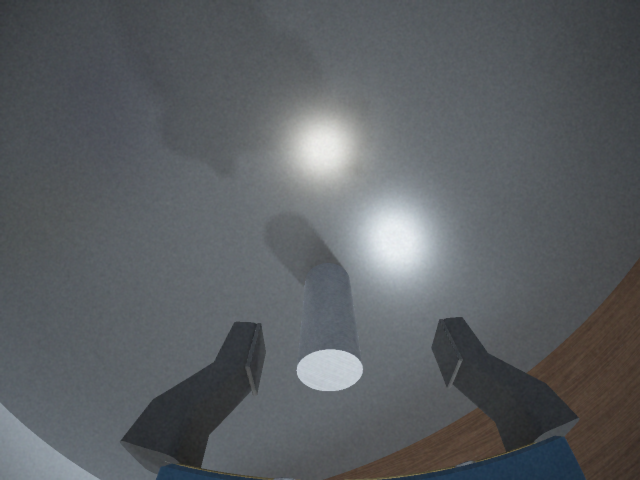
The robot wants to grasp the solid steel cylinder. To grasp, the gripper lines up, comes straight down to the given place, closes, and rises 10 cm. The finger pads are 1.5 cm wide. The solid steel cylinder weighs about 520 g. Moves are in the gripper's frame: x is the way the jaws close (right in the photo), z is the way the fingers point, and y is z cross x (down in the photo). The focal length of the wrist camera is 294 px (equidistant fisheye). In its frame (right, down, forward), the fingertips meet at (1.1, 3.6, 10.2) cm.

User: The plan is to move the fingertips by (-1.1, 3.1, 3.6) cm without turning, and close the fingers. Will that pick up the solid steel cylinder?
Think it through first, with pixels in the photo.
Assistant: Open fingertips: (261, 335) and (382, 334)
Their height above the table: 6.4 cm
Way in: clear.
The fingers overlap it by 1.9 cm from their tips.
Width at the pads: 3.2 cm
Once gripped, the pads press on it head-on.
Weight: about 520 g
Center of mass: (328, 319), 0.7 cm horizontally from the middle of where it's gripped
The pads can hold that.
Answer: Yes

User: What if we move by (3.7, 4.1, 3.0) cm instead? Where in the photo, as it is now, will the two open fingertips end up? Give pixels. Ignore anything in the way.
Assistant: (351, 355) and (463, 347)

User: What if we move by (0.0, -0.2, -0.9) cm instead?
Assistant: (258, 352) and (443, 347)
